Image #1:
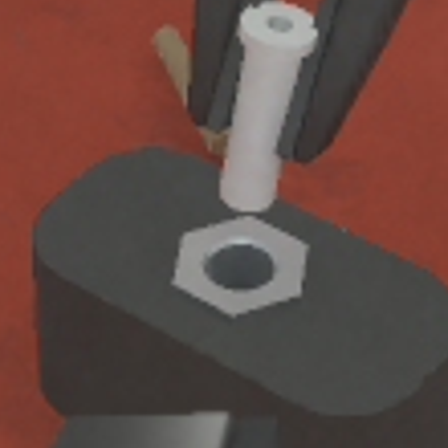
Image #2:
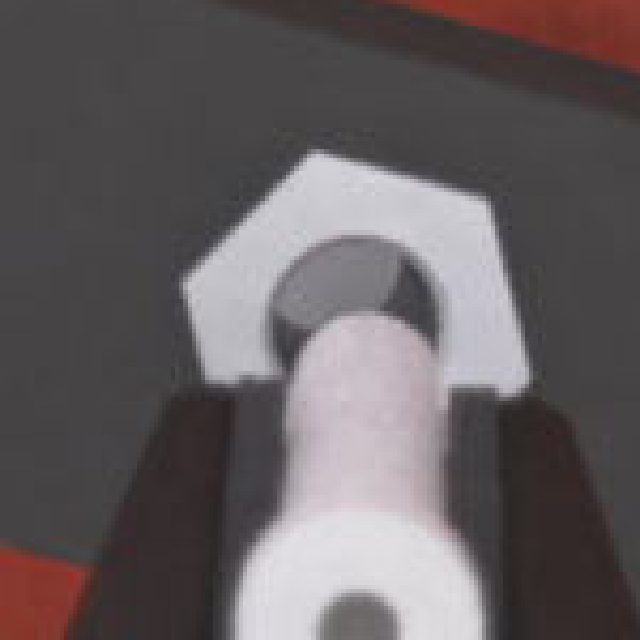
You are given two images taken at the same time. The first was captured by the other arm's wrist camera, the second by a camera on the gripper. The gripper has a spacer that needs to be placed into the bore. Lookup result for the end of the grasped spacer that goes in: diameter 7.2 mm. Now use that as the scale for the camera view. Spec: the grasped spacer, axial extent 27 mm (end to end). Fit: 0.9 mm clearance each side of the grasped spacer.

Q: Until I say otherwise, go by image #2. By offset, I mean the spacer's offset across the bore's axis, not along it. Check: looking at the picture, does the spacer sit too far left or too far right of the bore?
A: Too far left

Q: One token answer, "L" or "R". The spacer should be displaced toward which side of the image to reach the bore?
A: R

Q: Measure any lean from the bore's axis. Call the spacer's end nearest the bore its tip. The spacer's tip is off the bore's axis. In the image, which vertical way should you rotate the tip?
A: Down

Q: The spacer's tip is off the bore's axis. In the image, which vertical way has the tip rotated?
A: Up

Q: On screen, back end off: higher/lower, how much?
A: Lower, 5°

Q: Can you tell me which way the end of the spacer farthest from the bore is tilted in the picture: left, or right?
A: Left
